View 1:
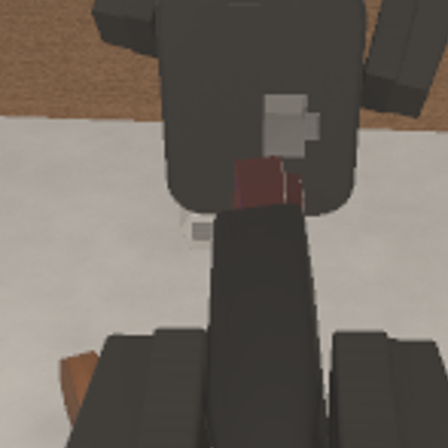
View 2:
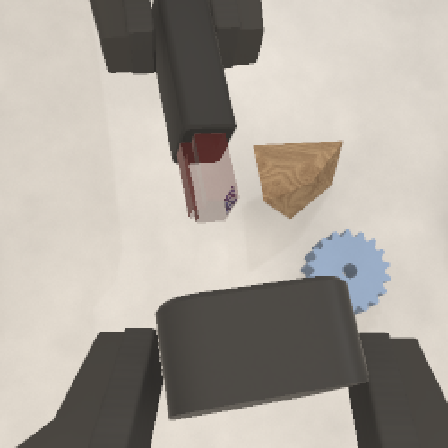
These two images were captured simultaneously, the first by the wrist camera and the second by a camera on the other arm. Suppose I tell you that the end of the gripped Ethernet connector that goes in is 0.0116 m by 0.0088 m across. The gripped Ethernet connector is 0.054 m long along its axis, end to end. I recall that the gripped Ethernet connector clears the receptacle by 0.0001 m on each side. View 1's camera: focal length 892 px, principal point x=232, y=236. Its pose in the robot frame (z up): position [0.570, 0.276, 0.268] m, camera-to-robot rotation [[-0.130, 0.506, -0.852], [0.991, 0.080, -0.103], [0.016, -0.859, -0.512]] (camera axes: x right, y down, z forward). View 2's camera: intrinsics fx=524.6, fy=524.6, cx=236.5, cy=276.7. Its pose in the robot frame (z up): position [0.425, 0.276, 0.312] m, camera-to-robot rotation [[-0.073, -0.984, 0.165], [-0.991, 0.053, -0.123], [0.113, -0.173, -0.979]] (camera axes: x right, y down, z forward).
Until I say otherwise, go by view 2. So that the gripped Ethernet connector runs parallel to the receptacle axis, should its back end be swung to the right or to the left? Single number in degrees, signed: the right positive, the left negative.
+1
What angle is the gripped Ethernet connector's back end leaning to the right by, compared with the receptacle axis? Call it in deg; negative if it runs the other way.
-1
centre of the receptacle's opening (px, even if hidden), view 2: x=218, y=318
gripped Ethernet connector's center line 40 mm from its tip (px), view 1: x=269, y=394
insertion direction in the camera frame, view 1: [0.04, -0.60, 0.80]
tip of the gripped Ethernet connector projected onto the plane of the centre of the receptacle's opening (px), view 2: x=235, y=314
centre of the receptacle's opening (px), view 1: x=284, y=126
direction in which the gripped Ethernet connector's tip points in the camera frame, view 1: [0.01, -0.58, 0.81]
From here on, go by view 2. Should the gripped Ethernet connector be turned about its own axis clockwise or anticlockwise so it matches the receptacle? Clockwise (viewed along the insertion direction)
clockwise
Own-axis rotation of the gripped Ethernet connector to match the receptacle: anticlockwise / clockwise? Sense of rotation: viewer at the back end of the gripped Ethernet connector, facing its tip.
clockwise
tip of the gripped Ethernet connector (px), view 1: x=263, y=191
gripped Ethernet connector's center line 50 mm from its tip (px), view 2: x=175, y=10
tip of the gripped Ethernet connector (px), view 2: x=217, y=211
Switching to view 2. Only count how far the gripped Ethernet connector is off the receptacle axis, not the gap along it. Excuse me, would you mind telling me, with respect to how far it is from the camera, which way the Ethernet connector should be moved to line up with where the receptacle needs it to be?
Farther from the camera
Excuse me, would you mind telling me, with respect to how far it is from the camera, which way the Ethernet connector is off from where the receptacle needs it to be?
Too near the camera
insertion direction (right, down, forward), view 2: [0.17, 0.95, -0.26]
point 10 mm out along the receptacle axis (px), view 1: x=284, y=158
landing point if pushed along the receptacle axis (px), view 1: x=265, y=116
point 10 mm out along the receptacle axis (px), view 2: x=210, y=271
